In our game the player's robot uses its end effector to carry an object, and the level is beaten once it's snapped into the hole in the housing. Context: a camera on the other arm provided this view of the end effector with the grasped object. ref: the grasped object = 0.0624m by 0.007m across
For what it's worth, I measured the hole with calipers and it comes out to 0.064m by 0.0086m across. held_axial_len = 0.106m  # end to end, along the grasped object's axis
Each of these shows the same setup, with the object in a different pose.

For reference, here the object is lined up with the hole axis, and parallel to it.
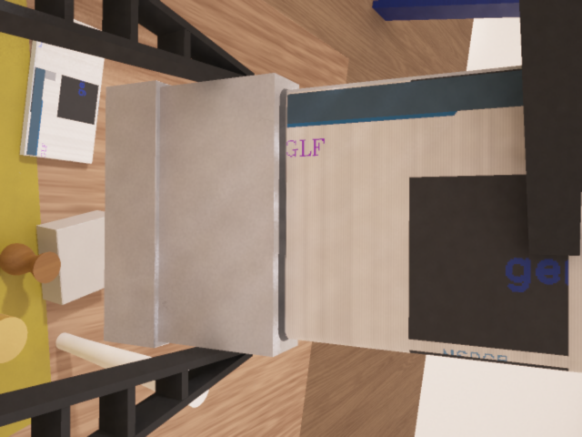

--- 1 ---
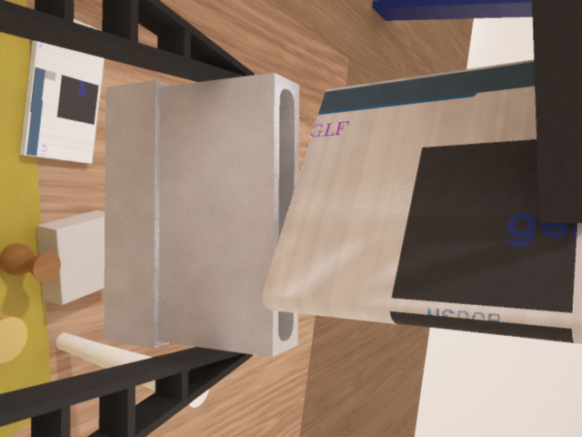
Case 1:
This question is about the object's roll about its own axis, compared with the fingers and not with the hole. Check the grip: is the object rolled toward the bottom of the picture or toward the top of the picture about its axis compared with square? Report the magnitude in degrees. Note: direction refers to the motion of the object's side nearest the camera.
Up, 29.4 degrees
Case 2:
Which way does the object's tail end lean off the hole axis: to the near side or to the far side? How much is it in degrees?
Near side, 6.5 degrees
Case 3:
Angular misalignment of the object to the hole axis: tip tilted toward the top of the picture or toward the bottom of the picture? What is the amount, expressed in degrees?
Down, 0.7 degrees

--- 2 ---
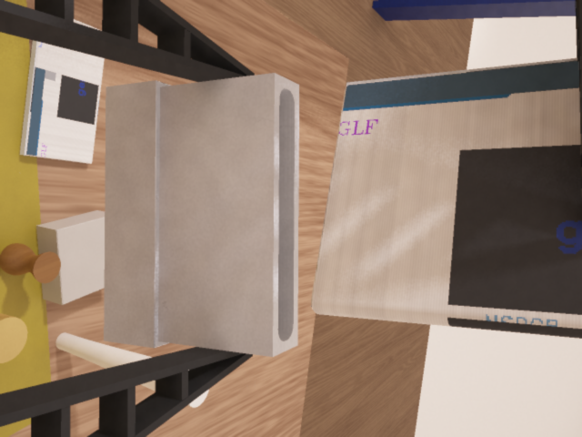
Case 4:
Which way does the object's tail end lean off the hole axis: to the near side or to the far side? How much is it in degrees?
0.0 degrees
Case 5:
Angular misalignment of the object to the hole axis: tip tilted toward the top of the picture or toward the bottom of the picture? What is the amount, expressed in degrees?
0.0 degrees

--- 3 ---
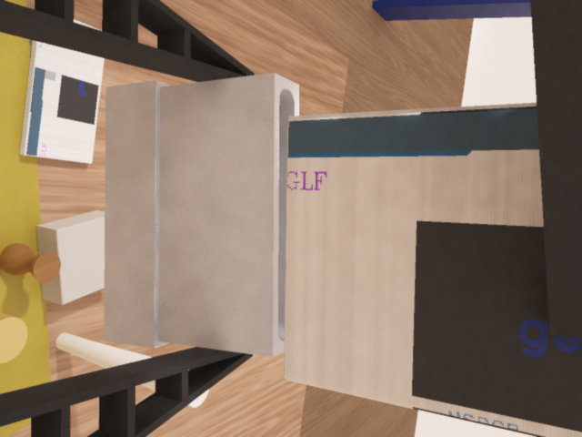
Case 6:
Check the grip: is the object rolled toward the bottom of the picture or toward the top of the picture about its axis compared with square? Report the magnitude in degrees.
Up, 20.0 degrees
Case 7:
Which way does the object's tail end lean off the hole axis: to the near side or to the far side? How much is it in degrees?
Near side, 4.1 degrees
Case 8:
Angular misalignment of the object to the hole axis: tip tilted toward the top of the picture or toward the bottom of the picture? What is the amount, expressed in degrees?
Up, 2.3 degrees

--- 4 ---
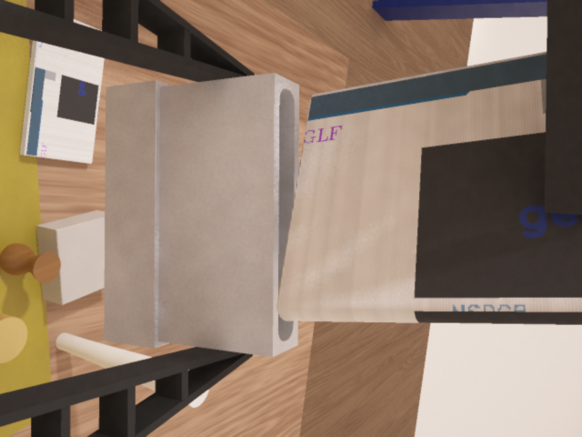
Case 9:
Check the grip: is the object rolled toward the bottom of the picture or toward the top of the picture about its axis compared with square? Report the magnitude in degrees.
Up, 30.6 degrees
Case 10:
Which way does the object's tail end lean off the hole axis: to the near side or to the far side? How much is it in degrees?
Far side, 0.1 degrees
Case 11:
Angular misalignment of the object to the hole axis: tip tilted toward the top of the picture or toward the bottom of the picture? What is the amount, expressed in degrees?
Down, 4.4 degrees

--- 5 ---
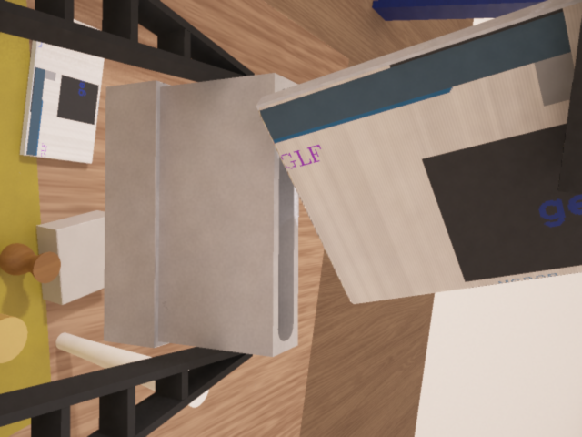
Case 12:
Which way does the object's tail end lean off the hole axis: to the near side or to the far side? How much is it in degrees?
Far side, 0.4 degrees
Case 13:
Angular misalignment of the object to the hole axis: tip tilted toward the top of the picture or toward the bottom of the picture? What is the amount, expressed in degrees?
Down, 11.7 degrees

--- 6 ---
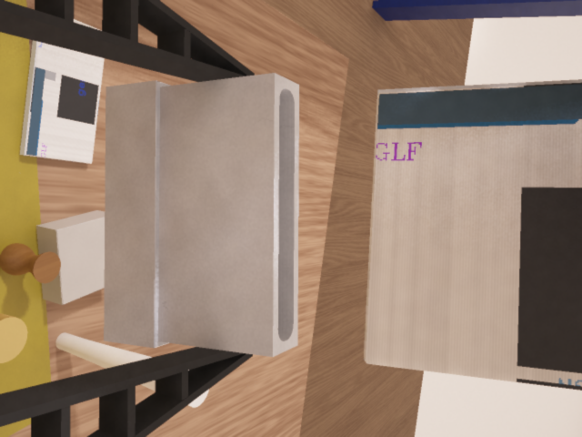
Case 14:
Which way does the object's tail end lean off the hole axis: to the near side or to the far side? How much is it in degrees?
Far side, 5.8 degrees
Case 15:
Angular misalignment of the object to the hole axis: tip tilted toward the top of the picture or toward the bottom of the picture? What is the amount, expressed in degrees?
Up, 1.2 degrees

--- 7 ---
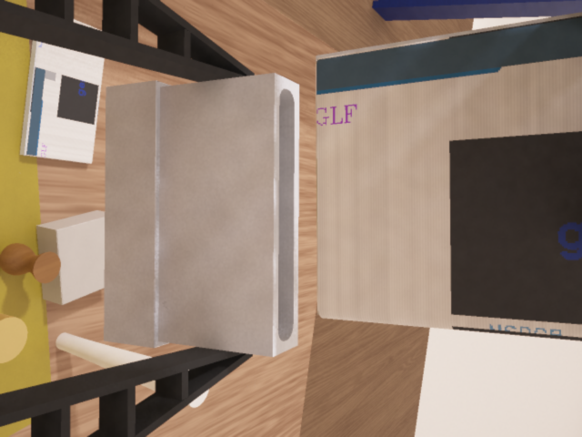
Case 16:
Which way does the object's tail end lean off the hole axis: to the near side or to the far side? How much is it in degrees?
Near side, 2.4 degrees
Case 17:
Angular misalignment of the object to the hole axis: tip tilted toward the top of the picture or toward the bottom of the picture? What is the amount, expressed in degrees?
Down, 0.8 degrees
